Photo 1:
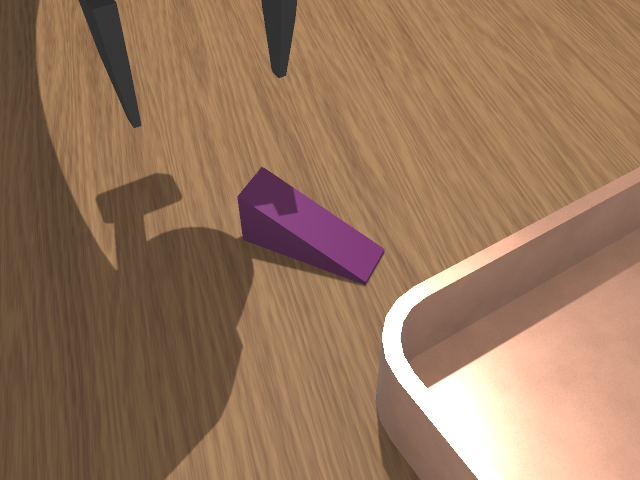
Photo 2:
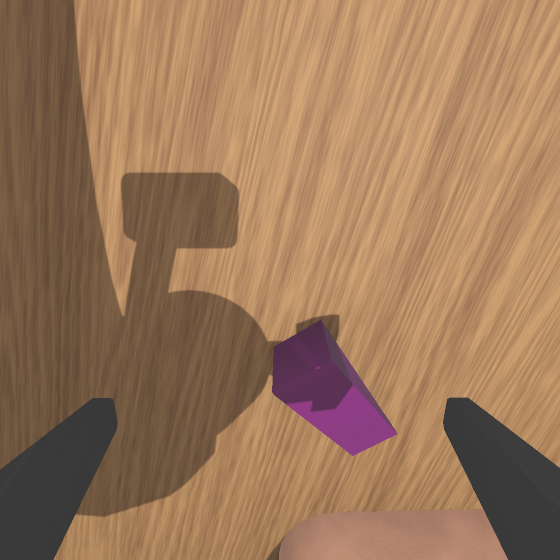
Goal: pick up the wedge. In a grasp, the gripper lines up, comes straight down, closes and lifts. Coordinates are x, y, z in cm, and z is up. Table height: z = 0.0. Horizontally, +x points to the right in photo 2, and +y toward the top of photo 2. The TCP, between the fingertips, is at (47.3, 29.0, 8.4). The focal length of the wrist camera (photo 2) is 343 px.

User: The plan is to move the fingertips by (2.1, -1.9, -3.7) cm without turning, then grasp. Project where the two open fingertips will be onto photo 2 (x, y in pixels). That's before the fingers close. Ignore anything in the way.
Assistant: (226, 385) and (448, 385)

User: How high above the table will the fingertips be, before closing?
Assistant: 4.7 cm

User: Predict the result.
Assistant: The fingers miss it, and close on air.
